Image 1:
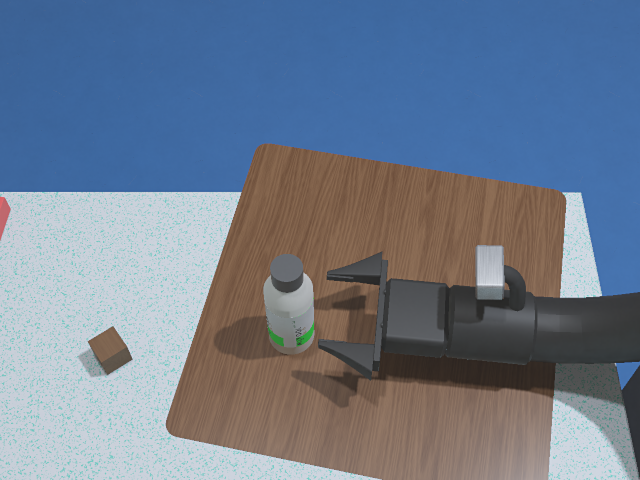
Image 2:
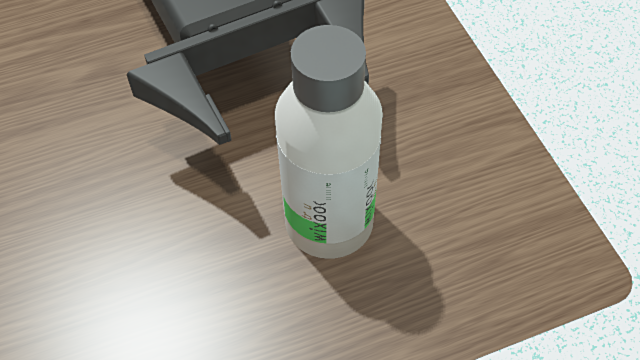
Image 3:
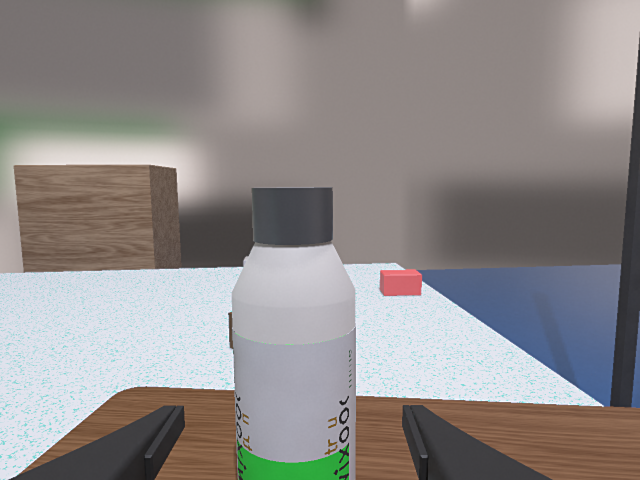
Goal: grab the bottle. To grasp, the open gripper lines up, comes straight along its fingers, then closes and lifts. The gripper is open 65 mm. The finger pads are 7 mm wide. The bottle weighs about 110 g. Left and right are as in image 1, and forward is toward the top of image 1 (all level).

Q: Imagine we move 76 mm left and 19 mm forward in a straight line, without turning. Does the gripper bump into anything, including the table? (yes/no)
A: yes
